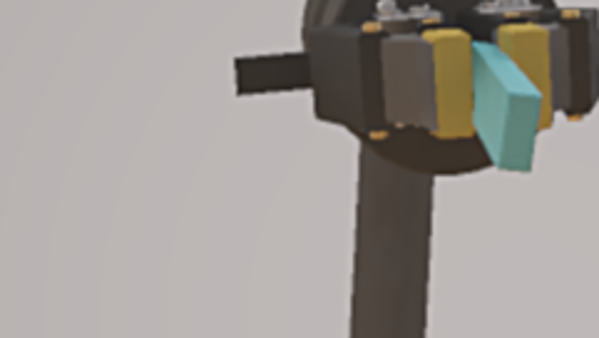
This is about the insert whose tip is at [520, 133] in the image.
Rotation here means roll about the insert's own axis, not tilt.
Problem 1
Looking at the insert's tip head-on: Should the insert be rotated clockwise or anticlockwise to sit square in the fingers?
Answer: Anticlockwise

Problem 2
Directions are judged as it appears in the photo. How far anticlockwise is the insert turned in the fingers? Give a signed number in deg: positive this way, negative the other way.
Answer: -10

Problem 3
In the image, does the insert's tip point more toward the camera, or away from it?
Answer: Toward

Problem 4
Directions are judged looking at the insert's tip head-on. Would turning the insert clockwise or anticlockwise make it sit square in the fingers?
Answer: Anticlockwise
